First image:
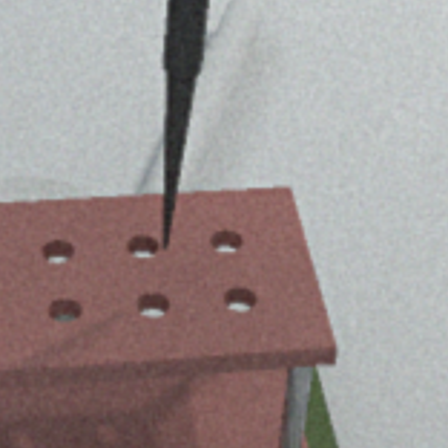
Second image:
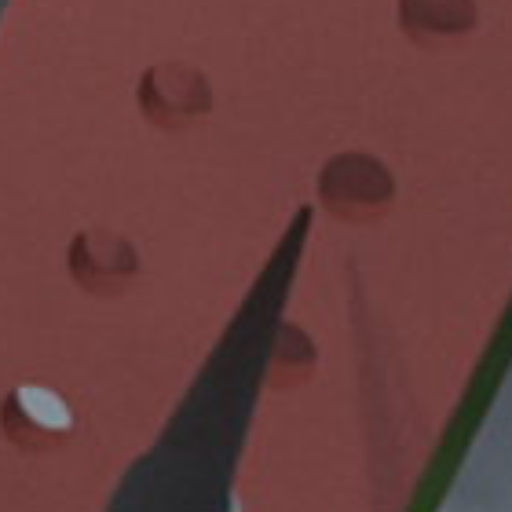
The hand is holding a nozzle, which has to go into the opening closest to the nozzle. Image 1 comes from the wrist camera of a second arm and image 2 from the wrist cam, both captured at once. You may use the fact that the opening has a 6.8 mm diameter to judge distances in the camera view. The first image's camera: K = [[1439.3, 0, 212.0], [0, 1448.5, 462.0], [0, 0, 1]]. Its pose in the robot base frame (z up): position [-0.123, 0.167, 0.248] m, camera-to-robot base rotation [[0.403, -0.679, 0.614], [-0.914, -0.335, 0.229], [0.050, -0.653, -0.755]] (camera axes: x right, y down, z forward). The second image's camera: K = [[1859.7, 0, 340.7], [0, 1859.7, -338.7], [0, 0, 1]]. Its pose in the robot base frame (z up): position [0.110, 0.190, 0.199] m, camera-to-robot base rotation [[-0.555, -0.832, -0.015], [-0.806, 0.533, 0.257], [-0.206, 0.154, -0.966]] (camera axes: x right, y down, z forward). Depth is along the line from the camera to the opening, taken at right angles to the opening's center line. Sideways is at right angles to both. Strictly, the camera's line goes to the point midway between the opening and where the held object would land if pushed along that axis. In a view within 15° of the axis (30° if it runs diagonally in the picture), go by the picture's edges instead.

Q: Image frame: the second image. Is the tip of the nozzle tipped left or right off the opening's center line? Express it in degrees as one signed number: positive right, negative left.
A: -1

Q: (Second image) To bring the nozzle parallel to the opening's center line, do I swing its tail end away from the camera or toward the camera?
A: away

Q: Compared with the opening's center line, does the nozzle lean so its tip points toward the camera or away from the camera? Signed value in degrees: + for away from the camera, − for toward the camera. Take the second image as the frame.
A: 3

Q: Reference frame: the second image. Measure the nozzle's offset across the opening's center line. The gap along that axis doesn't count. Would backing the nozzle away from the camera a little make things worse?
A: No

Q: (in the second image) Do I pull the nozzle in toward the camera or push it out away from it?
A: Push it out away from the camera, 2 mm.
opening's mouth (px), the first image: [153, 304]
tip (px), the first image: [164, 248]
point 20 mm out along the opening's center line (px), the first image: [155, 225]
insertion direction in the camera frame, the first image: [-0.05, 0.65, 0.76]
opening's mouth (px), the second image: [356, 188]
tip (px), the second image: [306, 210]
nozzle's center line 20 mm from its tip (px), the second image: [252, 330]
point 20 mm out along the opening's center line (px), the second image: [304, 302]
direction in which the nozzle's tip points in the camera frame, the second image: [0.17, -0.12, 0.98]
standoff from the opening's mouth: 12 mm
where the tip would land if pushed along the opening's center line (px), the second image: [337, 150]
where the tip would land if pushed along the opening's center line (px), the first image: [163, 293]
